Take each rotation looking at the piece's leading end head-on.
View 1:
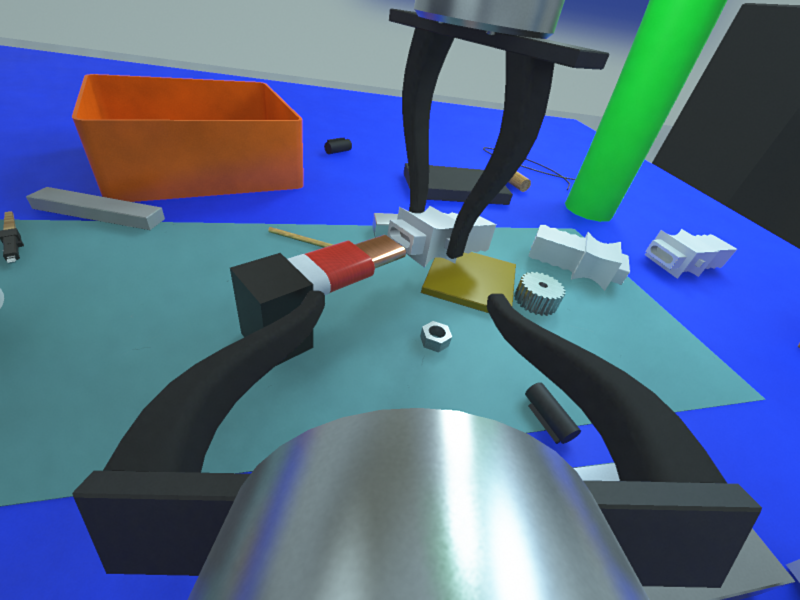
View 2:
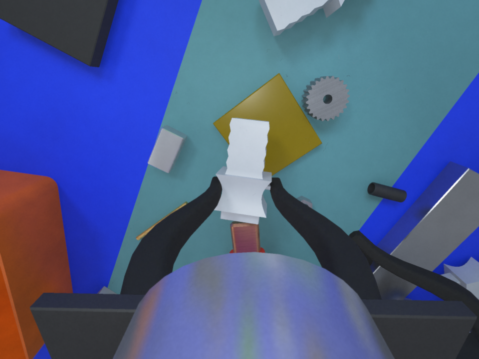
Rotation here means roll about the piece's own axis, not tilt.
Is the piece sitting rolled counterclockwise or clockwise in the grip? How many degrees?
6° counterclockwise

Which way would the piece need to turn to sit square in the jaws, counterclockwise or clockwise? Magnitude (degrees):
6° clockwise

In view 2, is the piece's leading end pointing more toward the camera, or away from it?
away
